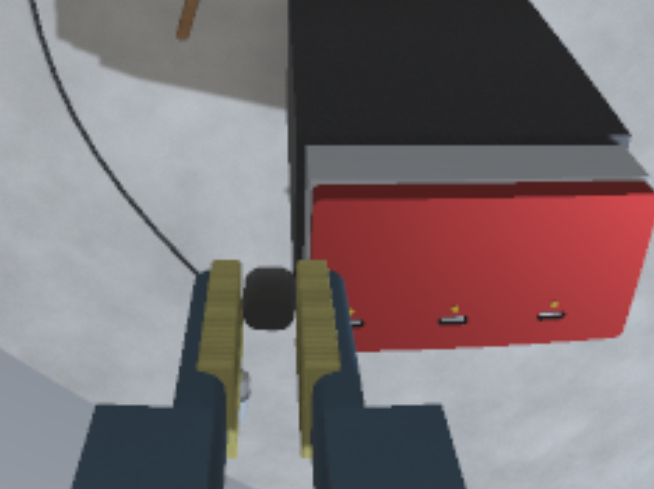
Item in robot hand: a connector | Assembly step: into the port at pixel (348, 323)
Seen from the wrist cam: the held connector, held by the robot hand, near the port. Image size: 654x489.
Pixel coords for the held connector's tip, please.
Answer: (270, 271)

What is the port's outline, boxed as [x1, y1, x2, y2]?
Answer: [332, 319, 364, 328]

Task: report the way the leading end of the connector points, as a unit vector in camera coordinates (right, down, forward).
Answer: [0.02, -0.18, 0.98]

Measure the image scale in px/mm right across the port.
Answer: 3.6

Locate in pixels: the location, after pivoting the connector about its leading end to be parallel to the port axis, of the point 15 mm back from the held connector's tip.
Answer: (270, 308)

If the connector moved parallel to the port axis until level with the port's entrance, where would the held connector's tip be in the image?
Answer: (270, 250)

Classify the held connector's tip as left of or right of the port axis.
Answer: left

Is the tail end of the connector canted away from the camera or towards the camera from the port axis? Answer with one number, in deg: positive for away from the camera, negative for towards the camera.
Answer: -14.3

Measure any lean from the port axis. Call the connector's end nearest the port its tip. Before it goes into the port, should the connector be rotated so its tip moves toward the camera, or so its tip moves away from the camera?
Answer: It should be rotated so its tip moves toward the camera.

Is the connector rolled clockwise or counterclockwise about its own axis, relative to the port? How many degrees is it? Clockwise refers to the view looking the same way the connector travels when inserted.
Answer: Unclear from this view: probably between 20.0° clockwise and 9.0° counterclockwise. I'd look again from closer, or from another side.

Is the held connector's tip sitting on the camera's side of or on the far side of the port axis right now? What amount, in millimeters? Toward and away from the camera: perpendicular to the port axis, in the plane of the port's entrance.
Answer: 26.3 mm to the camera's side
